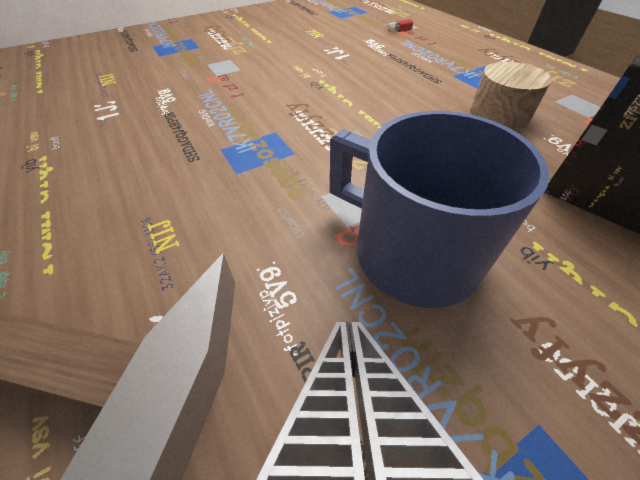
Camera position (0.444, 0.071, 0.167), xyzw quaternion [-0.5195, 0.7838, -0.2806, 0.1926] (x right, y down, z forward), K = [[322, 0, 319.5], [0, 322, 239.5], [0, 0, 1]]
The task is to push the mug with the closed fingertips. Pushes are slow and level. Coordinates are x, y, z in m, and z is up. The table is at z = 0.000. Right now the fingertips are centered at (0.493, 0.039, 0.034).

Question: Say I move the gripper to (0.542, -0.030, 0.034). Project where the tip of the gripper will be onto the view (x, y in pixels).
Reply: (419, 214)

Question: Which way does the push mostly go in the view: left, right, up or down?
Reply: up

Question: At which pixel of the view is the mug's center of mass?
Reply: (421, 214)

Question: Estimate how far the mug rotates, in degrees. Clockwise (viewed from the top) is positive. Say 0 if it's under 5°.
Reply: 0

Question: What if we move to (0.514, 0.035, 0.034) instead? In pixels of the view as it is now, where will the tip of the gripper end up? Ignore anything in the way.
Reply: (336, 291)
